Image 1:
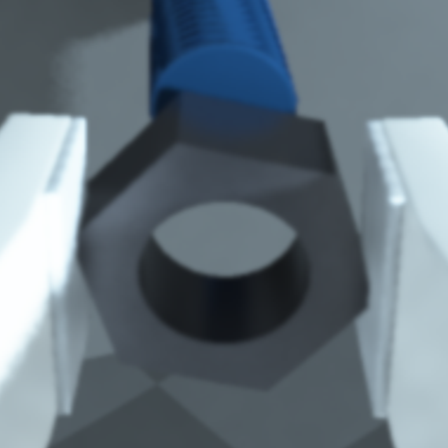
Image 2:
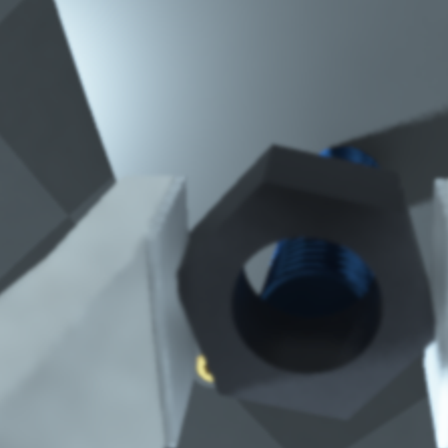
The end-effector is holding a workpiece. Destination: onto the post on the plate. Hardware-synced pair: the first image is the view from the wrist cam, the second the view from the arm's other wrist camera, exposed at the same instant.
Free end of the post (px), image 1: (223, 111)
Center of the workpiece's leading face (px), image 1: (224, 211)
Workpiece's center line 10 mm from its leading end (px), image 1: (224, 257)
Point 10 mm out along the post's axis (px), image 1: (229, 153)
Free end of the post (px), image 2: (313, 327)
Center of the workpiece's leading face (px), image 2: (310, 257)
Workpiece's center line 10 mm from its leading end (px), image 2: (307, 293)
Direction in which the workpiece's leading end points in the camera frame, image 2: [-0.10, -0.42, 0.90]
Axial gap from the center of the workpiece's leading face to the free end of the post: 2.8 mm
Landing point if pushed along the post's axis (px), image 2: (312, 248)
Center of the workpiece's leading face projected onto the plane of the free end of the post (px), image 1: (223, 199)
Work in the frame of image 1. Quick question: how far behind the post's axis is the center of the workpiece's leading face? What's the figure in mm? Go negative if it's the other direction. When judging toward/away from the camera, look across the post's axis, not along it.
+10.6
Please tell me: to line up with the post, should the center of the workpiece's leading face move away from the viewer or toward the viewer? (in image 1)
Toward
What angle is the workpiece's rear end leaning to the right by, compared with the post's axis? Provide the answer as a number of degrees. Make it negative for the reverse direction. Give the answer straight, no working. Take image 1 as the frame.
-3.3
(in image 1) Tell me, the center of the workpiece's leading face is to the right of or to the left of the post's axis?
Left
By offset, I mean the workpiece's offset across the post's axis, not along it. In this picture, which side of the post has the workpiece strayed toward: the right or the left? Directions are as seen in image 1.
It has strayed toward the left.
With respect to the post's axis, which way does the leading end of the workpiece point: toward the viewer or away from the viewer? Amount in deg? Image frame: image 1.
Away, 2.4°
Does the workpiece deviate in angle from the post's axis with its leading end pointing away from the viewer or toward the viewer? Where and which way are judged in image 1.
Away
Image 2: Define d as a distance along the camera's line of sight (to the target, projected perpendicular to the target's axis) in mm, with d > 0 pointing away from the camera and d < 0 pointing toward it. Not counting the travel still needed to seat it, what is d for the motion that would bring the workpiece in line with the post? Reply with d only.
10.4
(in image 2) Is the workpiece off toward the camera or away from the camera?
toward the camera
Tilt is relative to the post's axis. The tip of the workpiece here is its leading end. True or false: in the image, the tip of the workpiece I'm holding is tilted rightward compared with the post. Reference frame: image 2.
False
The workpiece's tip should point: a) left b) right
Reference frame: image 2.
b
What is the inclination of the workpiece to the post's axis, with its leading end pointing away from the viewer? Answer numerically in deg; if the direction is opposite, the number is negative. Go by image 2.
-1.2
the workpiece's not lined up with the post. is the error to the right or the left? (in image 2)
to the left
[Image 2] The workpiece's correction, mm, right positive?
2.3 mm
